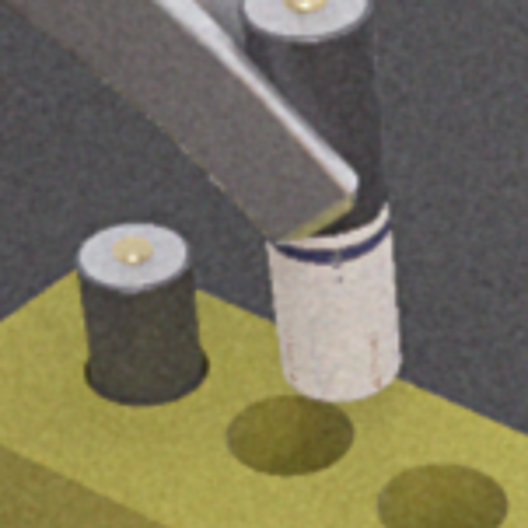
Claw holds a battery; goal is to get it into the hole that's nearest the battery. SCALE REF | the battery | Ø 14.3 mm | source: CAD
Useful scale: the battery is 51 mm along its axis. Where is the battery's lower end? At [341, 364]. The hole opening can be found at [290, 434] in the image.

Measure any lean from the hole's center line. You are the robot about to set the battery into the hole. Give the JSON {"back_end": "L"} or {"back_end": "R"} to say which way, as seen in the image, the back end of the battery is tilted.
{"back_end": "L"}
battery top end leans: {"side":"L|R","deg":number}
{"side":"L","deg":2}
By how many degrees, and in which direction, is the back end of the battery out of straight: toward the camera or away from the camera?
2°, toward the camera
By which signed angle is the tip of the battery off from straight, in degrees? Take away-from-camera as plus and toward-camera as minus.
+2°
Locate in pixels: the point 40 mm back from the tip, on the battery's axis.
[313, 83]
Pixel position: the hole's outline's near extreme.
[292, 476]
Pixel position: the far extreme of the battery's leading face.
[338, 328]
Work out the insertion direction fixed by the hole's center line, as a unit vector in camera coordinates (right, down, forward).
[-0.04, 0.71, 0.70]
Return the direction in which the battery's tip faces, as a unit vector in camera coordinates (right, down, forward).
[0.00, 0.69, 0.73]
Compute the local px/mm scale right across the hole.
8.0
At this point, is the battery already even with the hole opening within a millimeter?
No
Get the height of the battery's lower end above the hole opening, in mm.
11.2 mm
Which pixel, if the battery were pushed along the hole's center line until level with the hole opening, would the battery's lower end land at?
[344, 435]
